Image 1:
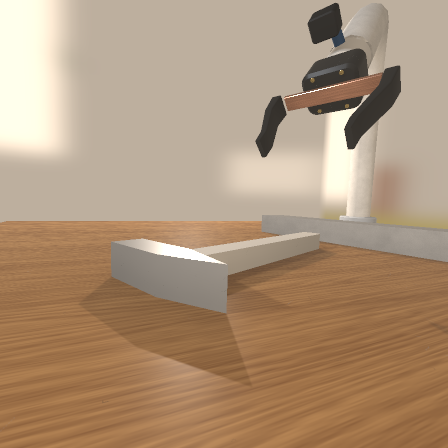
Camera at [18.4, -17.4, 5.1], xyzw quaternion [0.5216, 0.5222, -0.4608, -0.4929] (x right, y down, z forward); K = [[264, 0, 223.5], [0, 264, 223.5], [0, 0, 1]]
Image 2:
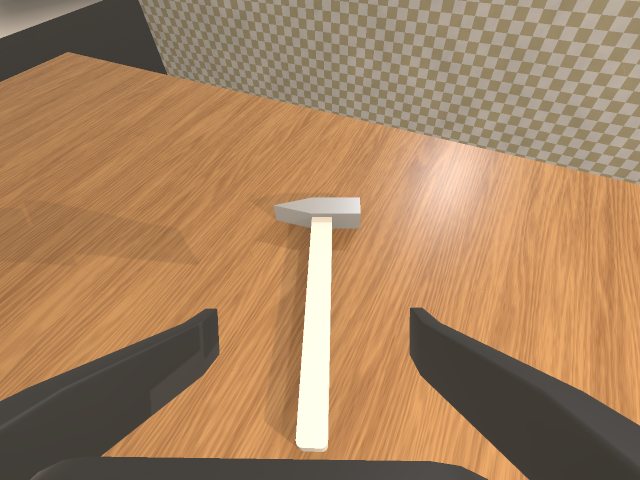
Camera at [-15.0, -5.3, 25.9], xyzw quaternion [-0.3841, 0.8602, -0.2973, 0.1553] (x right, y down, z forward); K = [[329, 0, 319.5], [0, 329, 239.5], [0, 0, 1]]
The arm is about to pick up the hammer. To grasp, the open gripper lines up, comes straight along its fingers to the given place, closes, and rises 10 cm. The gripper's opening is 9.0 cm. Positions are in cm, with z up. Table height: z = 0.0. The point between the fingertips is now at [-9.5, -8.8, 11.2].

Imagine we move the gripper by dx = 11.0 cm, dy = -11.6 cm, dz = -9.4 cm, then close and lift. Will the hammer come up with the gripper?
Yes.
